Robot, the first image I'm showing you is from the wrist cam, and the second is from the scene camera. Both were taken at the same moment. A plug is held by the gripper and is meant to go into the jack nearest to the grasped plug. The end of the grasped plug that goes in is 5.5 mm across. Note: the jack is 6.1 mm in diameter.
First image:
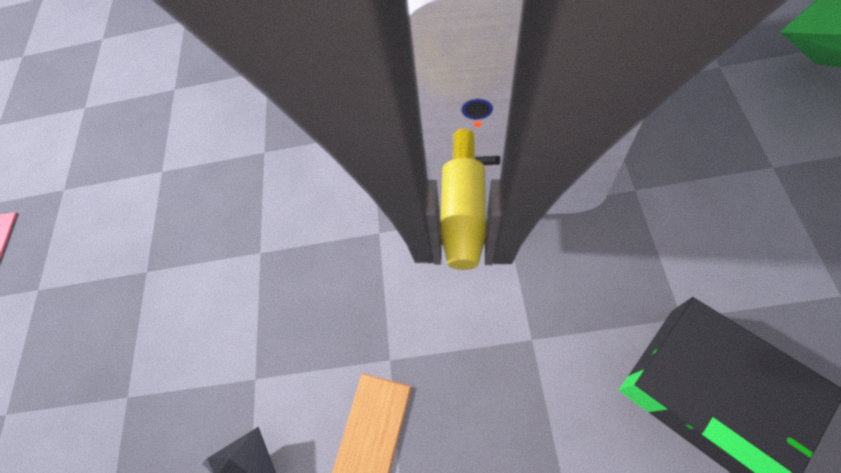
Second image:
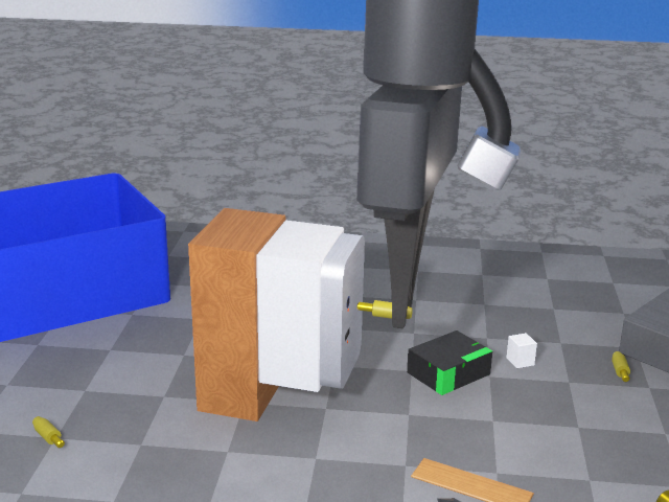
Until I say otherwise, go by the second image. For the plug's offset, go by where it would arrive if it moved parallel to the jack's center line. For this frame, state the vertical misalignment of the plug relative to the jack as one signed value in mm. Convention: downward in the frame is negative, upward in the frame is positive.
-1.5 mm
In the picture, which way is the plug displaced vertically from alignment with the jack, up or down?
Down
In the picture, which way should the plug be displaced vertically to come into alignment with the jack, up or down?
Up
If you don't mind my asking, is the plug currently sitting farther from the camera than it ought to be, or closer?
closer
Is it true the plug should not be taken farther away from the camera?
No
